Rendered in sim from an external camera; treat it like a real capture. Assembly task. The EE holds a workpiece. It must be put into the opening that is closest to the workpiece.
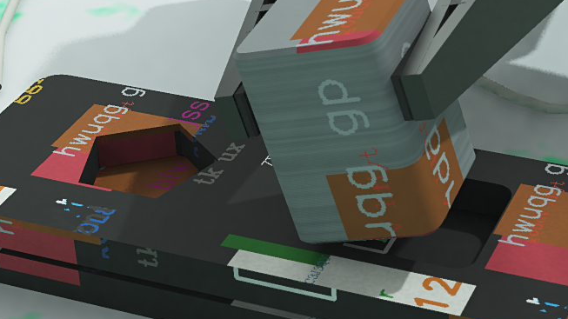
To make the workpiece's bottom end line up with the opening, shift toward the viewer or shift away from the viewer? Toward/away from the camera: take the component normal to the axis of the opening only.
Away
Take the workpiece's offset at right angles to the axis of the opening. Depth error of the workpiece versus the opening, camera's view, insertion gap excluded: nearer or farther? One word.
nearer
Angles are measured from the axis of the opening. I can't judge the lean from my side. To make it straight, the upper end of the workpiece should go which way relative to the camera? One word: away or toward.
toward
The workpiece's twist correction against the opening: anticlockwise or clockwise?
The twist correction is clockwise.
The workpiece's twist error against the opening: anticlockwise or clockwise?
The twist error is anticlockwise.
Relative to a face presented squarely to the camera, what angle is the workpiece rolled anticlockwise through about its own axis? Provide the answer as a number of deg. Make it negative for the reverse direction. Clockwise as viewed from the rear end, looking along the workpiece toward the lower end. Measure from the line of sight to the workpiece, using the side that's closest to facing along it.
-28
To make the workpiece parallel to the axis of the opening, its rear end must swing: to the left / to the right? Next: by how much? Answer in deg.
Right, 15°
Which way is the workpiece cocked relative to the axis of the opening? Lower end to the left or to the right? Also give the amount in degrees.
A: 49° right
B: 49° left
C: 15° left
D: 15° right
D
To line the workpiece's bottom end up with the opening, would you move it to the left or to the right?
Right
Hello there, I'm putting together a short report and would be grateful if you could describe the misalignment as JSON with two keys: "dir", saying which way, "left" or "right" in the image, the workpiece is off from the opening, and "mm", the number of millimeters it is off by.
{"dir": "left", "mm": 5.6}
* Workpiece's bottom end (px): (390, 199)
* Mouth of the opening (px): (421, 213)
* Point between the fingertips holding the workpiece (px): (321, 108)
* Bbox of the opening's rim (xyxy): [321, 161, 516, 271]
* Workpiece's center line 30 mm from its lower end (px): (340, 52)
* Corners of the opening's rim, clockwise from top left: (377, 161), (516, 187), (469, 271), (321, 241)
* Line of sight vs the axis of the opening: 56°
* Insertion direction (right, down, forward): [0.02, 0.86, 0.50]
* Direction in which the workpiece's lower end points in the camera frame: [0.29, 0.87, 0.41]
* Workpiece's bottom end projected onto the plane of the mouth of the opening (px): (390, 226)
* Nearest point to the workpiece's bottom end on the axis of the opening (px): (420, 187)
